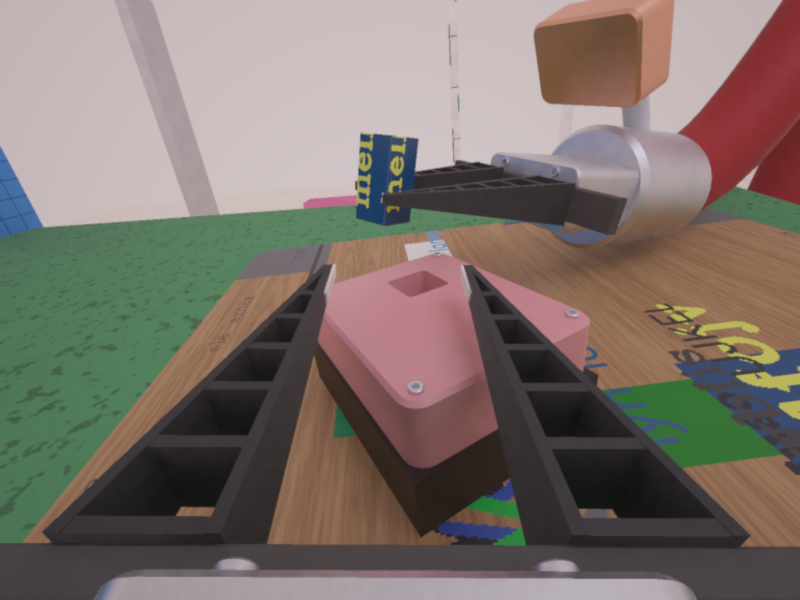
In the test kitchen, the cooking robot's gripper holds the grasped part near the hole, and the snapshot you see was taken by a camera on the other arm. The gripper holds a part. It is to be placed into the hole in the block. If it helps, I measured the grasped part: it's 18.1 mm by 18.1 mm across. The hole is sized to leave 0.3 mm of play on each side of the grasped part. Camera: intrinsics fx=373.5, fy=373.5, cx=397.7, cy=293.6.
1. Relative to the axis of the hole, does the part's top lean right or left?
Right

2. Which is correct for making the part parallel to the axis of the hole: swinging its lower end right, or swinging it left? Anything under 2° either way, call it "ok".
Right

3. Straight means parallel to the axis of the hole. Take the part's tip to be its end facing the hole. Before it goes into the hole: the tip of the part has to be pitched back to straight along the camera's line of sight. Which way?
Away from the lens

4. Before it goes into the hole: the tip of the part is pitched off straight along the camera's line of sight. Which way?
Toward the lens

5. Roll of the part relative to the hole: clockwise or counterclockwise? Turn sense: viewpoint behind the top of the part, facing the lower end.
Counterclockwise

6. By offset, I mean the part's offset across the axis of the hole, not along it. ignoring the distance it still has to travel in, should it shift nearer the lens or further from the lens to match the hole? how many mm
nearer the lens, 26.3 mm

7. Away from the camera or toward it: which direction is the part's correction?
Toward the camera.

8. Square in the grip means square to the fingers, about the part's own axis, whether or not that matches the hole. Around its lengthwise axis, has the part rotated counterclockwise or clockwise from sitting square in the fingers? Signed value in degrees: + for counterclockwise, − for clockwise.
+23

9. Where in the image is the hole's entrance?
x=417, y=282

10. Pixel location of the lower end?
x=382, y=220

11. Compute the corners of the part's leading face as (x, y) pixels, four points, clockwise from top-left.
x=353, y=218, x=380, y=214, x=411, y=222, x=385, y=226

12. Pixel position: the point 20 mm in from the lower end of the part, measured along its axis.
x=386, y=172

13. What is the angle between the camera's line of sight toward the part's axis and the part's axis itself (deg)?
79

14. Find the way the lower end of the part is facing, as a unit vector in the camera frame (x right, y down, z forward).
[-0.10, 0.92, 0.38]

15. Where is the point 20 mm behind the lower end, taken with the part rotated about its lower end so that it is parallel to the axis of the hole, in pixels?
x=377, y=173

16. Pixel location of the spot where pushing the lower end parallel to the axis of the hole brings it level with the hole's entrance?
x=388, y=262
